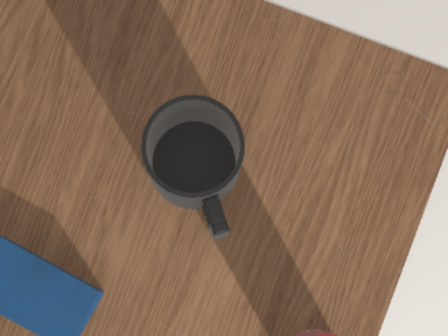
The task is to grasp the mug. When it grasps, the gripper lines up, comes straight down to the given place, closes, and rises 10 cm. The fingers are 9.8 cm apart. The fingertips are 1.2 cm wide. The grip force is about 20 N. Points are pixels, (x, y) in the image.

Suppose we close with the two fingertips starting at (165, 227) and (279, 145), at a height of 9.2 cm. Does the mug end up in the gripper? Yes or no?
No
